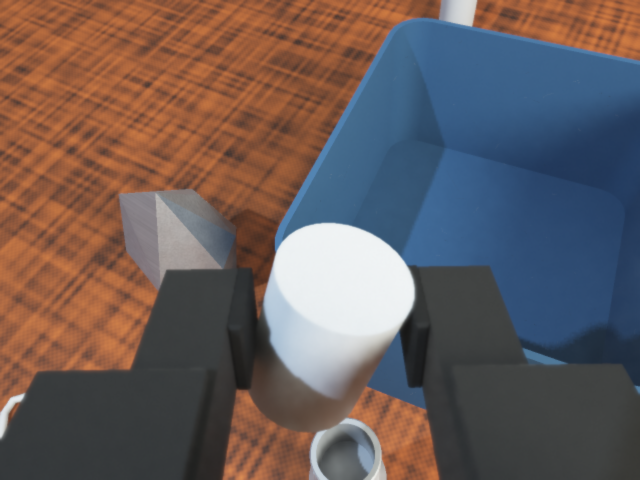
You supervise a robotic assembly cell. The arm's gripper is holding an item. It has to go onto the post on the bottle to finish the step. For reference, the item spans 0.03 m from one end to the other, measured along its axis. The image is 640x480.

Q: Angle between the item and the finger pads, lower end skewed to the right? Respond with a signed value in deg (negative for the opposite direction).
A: -14.7
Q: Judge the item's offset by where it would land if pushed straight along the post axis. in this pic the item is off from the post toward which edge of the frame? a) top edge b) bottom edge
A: a
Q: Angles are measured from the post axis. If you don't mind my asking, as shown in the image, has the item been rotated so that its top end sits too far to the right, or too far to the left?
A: Its top end sits 16.9° too far to the right.
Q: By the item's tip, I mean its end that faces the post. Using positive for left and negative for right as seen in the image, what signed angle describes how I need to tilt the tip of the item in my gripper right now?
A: -16.9°
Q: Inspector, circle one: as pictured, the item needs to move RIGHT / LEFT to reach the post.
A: Right
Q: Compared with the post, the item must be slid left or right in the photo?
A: Right
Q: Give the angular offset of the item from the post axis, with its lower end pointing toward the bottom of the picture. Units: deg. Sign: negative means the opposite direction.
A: 11.0
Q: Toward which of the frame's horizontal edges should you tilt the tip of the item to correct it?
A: Toward the top edge
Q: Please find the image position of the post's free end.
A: (345, 453)
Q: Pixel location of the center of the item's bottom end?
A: (302, 377)
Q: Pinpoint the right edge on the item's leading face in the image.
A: (358, 385)
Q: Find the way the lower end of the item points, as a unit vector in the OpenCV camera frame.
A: [-0.24, 0.70, 0.68]
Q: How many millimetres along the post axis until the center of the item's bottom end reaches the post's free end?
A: Unclear from nearly end-on: about 33 to 49 mm. A side view would settle it.
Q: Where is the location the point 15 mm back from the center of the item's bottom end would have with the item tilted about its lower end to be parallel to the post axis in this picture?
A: (295, 345)
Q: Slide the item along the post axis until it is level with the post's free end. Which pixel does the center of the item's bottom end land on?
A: (317, 438)
